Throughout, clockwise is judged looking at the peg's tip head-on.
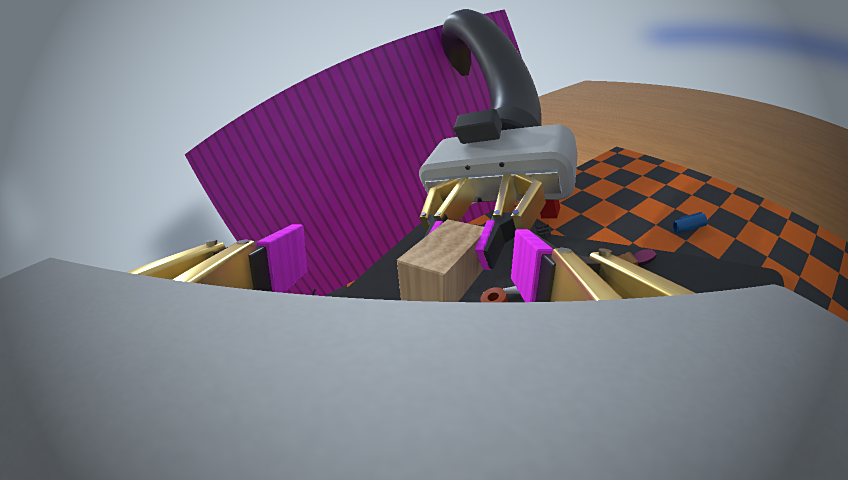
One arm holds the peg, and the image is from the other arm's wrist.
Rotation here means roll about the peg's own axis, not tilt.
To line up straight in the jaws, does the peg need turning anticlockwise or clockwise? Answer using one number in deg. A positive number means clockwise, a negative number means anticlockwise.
-11.8
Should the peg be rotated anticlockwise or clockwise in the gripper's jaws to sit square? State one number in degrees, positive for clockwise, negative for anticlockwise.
-11.8
